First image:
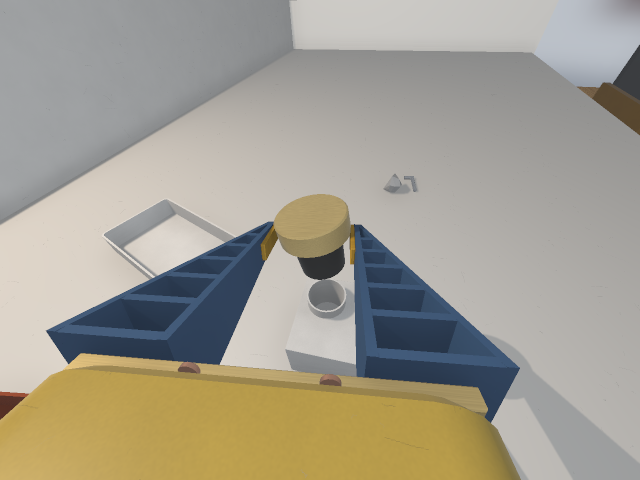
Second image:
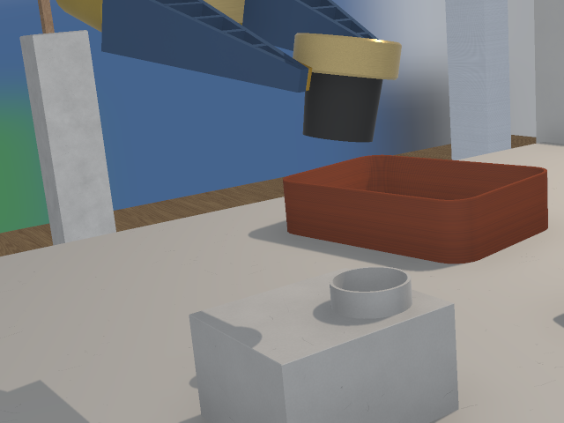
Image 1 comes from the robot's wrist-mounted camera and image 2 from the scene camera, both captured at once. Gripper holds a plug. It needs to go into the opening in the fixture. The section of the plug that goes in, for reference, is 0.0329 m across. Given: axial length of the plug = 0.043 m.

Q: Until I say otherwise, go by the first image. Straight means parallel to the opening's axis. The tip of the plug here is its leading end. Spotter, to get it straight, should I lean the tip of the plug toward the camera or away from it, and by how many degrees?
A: Away from the camera, 6.0°
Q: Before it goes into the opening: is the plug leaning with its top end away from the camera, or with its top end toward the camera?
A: away
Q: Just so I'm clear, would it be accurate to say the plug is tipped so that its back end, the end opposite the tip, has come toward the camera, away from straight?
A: No
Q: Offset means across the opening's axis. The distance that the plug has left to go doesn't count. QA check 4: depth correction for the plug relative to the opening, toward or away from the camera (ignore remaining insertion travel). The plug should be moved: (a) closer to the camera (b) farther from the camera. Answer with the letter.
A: b
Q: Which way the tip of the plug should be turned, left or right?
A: It should be turned to the left.
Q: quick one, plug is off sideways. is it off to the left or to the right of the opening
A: to the left
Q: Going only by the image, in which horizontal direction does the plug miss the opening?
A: Leftward
